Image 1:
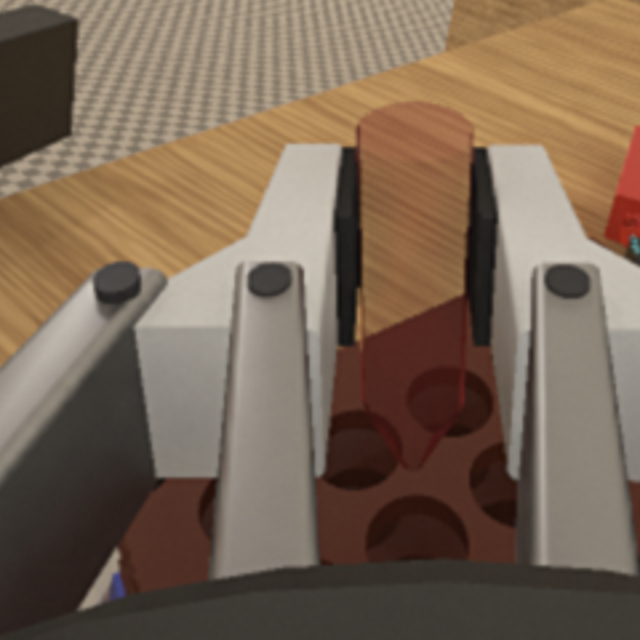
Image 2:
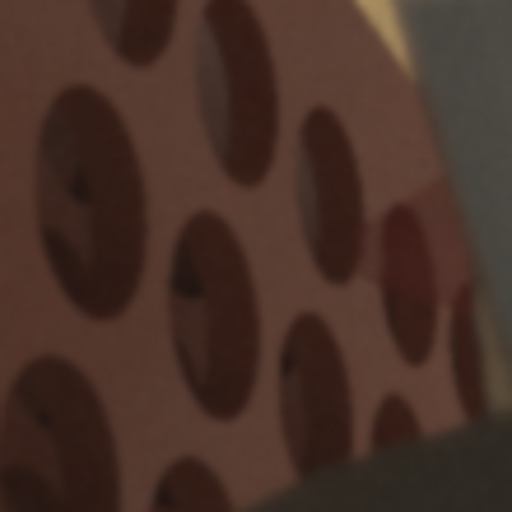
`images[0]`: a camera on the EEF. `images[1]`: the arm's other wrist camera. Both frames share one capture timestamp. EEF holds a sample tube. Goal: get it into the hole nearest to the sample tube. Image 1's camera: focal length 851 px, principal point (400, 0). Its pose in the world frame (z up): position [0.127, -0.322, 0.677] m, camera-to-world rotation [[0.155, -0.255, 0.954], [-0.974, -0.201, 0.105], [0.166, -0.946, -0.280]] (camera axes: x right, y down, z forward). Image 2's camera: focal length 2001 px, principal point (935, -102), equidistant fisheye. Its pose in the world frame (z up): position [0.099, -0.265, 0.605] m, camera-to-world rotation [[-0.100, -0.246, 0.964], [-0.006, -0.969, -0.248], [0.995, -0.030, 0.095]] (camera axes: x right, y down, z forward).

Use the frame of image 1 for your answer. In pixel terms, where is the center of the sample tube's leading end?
(412, 460)
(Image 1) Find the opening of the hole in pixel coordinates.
(417, 542)
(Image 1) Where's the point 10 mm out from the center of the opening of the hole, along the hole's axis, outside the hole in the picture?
(418, 495)
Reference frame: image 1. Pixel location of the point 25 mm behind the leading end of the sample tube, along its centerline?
(413, 330)
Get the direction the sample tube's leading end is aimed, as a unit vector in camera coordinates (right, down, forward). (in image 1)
[0.00, 0.93, 0.37]
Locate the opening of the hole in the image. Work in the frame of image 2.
(216, 316)
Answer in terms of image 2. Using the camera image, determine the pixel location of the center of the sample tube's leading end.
(361, 253)
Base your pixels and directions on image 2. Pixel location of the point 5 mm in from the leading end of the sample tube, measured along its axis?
(424, 246)
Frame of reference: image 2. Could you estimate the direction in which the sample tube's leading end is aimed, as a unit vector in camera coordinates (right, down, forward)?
[-0.99, 0.14, 0.06]
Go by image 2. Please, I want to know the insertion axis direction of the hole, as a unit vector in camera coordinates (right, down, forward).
[-0.99, 0.14, 0.06]
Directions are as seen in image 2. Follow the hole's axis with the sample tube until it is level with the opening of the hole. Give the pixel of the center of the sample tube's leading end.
(233, 266)
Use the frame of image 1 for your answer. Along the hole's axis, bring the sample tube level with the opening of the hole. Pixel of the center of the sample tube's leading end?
(411, 509)
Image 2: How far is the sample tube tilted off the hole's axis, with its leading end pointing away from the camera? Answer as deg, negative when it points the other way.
-0.3
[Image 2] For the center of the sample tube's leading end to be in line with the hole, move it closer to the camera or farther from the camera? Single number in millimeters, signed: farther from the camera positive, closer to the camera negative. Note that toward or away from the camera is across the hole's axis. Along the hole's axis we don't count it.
-4.1
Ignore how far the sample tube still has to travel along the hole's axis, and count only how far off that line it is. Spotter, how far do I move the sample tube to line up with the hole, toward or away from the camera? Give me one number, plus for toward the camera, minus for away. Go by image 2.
+4.1 mm
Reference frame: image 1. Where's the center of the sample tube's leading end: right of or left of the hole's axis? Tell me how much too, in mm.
0.9 mm left
